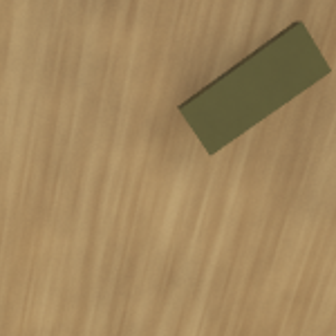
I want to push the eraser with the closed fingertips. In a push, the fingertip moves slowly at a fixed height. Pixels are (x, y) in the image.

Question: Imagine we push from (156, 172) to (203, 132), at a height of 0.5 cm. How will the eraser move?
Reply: It slides along with almost no turn.
